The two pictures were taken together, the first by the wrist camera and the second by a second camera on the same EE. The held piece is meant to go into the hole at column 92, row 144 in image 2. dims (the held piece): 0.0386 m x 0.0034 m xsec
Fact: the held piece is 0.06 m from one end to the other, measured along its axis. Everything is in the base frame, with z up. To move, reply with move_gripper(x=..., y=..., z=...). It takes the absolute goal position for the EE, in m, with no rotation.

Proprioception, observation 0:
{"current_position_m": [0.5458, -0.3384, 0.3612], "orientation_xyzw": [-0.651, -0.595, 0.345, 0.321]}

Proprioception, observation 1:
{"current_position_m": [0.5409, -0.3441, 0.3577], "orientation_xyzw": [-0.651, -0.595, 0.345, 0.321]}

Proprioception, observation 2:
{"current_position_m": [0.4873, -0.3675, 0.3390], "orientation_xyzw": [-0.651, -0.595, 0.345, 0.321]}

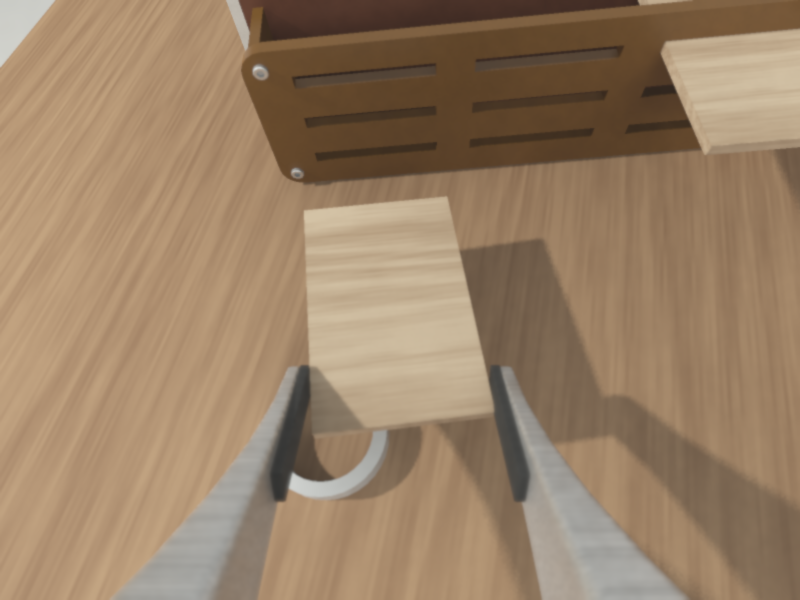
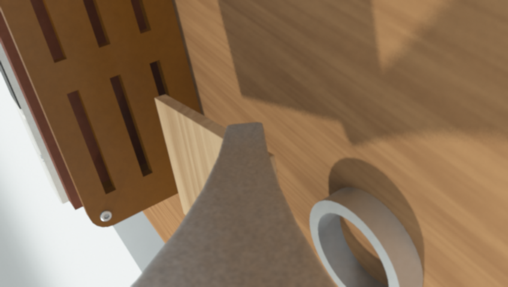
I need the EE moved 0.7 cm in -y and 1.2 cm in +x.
move_gripper(x=0.4993, y=-0.3745, z=0.3390)

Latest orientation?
[-0.651, -0.595, 0.345, 0.321]
